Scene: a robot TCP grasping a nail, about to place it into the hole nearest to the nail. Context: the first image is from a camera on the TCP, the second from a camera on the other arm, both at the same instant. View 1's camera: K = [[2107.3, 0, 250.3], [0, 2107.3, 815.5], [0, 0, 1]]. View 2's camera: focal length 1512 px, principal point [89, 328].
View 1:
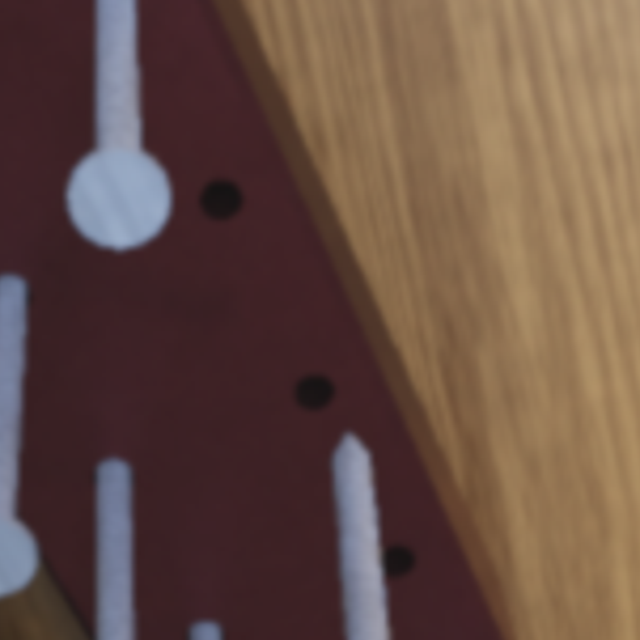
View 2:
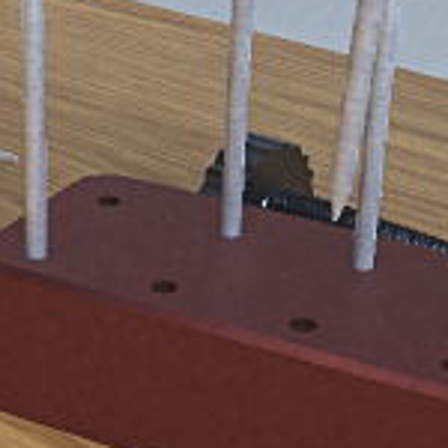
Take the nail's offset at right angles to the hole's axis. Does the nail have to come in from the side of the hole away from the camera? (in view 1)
No
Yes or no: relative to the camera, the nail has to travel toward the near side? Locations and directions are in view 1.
No
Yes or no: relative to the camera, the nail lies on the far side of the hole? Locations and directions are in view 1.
No
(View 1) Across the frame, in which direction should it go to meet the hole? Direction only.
left
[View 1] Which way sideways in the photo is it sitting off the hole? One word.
right
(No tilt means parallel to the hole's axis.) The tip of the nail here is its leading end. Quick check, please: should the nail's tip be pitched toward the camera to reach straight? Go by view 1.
Yes
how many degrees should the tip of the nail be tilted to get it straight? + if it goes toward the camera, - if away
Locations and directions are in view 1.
+3°
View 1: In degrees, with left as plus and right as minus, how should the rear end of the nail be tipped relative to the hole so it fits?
-2°
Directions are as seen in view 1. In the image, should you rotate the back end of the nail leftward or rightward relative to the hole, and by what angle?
Rightward, 2°
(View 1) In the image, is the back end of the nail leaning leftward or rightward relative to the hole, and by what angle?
Leftward, 2°
